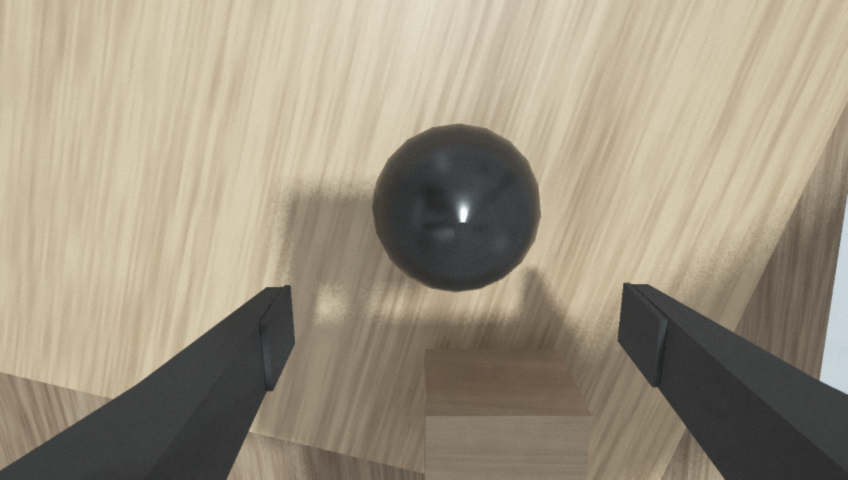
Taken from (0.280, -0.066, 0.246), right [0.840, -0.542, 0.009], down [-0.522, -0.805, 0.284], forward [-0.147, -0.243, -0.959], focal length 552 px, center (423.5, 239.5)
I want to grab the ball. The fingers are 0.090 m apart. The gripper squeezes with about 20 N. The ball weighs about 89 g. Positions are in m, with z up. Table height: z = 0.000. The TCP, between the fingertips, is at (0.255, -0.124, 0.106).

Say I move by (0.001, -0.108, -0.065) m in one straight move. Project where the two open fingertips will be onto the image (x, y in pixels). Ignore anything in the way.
(476, 443) and (682, 441)

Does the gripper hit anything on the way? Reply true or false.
true

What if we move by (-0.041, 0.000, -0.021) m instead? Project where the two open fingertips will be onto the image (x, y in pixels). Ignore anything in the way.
(204, 350) and (483, 348)
